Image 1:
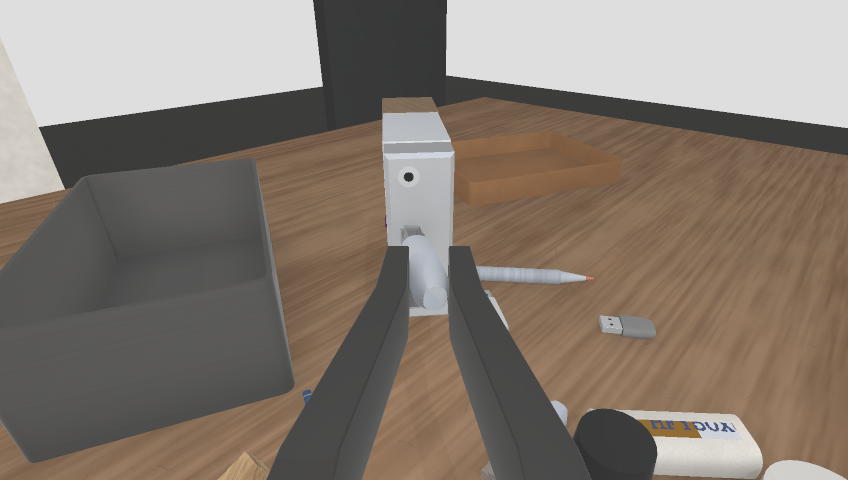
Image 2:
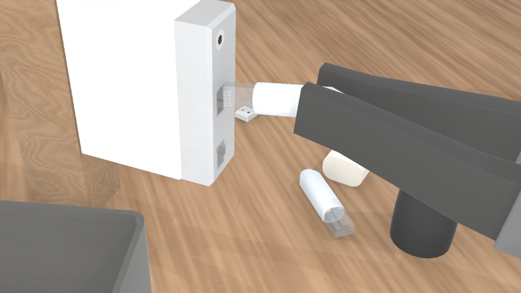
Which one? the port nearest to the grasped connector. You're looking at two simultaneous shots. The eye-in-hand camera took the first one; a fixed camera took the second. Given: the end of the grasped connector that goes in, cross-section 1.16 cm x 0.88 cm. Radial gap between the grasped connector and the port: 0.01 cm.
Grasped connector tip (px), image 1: (410, 237)
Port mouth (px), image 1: (410, 241)
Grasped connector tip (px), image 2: (224, 95)
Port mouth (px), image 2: (220, 100)
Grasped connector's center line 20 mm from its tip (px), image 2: (266, 98)
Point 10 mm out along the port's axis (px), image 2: (239, 105)
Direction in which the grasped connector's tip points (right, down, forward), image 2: [-0.96, -0.09, 0.25]
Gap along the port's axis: 0.0024 m
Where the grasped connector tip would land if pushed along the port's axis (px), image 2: (220, 94)
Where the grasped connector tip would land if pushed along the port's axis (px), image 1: (410, 234)

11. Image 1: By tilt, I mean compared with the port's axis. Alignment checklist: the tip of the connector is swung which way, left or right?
left

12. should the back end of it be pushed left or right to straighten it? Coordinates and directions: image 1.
left

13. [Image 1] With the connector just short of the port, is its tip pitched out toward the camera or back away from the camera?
Back away from the camera

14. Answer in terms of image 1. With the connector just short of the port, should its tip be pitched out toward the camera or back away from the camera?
Out toward the camera

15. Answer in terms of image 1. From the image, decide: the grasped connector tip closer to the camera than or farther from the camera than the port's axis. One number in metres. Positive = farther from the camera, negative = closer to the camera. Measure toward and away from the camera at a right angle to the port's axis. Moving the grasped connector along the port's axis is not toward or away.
-0.0034

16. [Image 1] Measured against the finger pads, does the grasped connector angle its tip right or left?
Left

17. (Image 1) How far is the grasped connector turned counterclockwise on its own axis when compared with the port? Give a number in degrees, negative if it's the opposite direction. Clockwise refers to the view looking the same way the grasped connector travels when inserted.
-7.7

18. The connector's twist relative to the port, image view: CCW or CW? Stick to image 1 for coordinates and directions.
CW

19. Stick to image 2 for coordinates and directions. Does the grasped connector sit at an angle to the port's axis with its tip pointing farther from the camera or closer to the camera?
Closer

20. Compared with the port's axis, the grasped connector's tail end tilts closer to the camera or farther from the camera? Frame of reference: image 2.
Farther

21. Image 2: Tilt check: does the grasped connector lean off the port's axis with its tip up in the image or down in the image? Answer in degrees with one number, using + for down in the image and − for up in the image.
8.0

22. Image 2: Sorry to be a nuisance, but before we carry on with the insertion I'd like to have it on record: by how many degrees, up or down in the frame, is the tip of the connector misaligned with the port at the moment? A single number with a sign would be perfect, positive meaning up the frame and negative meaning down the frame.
-8.0°
